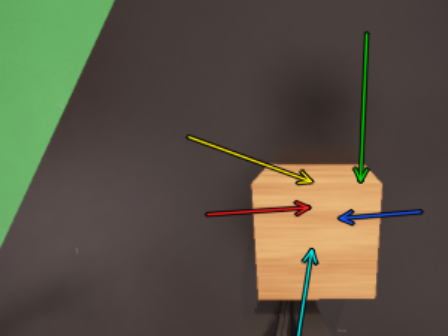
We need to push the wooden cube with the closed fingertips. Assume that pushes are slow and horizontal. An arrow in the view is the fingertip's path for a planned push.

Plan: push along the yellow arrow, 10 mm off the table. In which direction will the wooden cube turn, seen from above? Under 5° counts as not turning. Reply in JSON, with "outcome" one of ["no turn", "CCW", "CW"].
{"outcome": "CW"}
